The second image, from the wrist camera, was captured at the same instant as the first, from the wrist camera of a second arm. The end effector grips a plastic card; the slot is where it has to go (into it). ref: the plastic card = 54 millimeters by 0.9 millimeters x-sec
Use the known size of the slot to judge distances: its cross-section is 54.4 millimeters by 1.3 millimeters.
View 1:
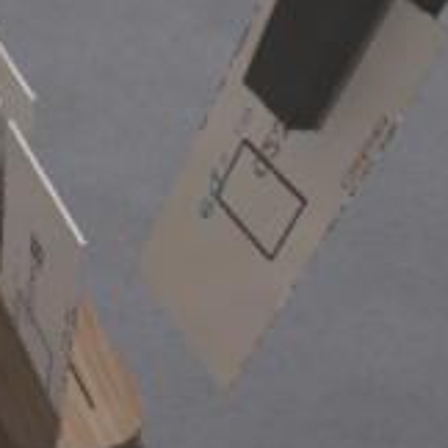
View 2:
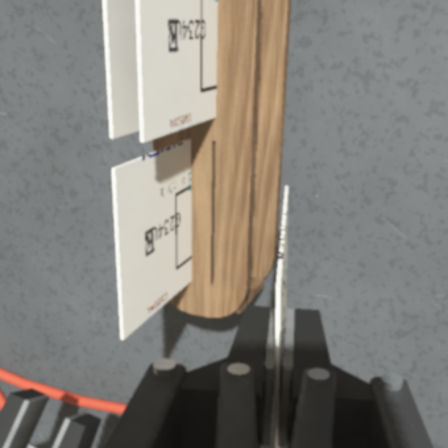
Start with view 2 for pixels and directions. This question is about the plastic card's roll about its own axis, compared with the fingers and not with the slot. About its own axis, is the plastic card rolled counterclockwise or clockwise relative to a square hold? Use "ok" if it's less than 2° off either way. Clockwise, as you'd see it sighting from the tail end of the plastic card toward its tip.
Counterclockwise
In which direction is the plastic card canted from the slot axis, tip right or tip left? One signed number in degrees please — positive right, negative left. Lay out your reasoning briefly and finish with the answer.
Tip at (285, 261)
50 mm back along its center line: (281, 325)
If it were straight, that would be at (235, 320)
The difference has a component of 44.2 px right
At about 3.42 px/mm, that's 44.2 / 3.42 = 12.9 mm
Its tail end leans asin(12.9 / 50) = 15° that way, so its tip points left
Answer: -15
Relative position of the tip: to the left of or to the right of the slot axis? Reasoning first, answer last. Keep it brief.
Tip at (285, 261), slot at (213, 216)
Gap along the axis ≈ 7.2 mm
Pushed straight in, it lands at (291, 255)
Its miss has a component of 77.7 px right
Scale that way ≈ 2.63 px/mm
Offset = 77.7 / 2.63 = 29.5 mm
Answer: Right
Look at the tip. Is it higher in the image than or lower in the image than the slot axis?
Lower
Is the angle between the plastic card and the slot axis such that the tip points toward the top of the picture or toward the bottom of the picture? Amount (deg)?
1° up
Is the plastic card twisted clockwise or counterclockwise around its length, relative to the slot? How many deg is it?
3° counterclockwise
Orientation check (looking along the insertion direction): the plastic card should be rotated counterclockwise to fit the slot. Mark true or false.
False
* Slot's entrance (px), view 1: (59, 343)
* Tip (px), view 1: (178, 326)
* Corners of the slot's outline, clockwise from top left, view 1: (28, 287), (32, 286), (94, 406), (90, 407)
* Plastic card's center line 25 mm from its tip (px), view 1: (222, 245)
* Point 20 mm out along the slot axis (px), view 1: (66, 284)
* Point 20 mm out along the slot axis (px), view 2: (190, 232)
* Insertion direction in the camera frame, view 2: [0.27, -0.39, 0.88]
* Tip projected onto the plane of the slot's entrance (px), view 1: (173, 346)
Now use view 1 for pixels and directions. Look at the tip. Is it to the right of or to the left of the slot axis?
Right
